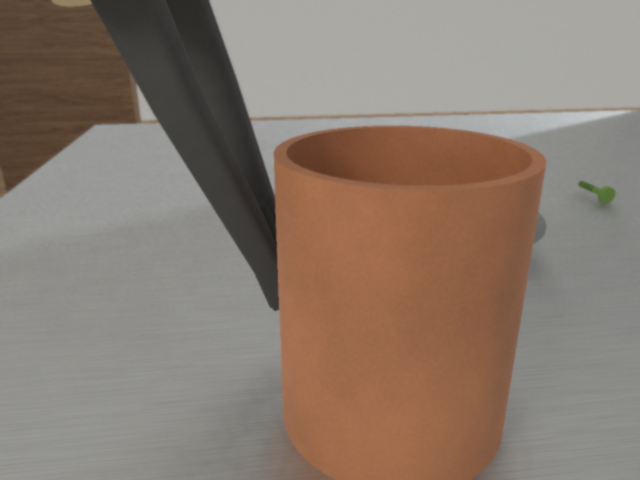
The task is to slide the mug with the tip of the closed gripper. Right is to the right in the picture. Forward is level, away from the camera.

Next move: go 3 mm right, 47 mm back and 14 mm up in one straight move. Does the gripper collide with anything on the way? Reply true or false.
true
